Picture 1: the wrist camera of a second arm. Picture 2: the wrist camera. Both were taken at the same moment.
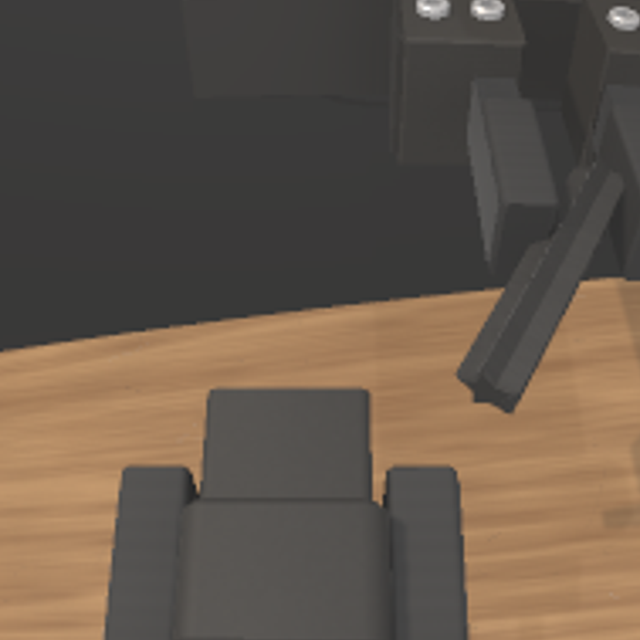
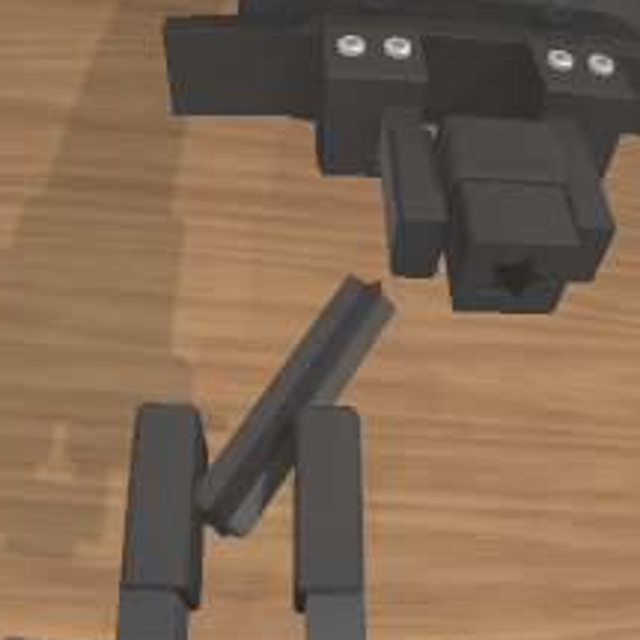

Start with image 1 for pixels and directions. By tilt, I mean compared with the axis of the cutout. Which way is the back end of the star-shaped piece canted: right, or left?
It's canted right.
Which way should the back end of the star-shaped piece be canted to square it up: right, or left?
It should be canted left.
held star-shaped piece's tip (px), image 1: (486, 393)
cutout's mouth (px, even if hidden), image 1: (291, 426)
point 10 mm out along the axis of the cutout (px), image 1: (294, 348)
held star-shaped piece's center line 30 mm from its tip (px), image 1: (580, 220)
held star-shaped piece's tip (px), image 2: (370, 293)
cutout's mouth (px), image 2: (514, 280)
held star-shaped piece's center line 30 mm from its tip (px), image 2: (254, 462)
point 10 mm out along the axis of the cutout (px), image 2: (526, 336)
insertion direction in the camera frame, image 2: [0.00, -0.84, 0.54]
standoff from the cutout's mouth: 0.37 cm
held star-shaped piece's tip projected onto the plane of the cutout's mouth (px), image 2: (369, 273)
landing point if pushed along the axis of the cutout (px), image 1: (489, 422)
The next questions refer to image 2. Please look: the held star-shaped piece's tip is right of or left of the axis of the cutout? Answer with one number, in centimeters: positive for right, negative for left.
-2.06
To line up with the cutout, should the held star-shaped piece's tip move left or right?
right
